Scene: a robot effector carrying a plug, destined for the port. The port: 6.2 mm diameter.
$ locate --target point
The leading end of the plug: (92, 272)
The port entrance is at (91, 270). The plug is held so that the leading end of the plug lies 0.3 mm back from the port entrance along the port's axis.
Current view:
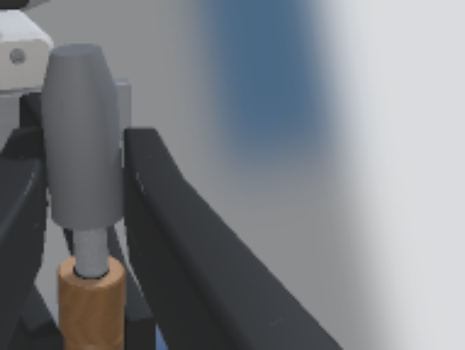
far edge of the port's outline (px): (91, 260)

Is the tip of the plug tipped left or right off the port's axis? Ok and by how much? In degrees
right, 4°

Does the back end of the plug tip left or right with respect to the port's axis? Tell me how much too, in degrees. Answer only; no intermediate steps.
left, 4°
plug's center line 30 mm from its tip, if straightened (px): (92, 107)
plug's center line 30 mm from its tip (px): (79, 103)
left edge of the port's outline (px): (72, 270)

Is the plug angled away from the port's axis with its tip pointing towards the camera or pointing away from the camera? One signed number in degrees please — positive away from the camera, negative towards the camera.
-4

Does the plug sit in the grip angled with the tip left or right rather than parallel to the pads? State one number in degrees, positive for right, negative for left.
4
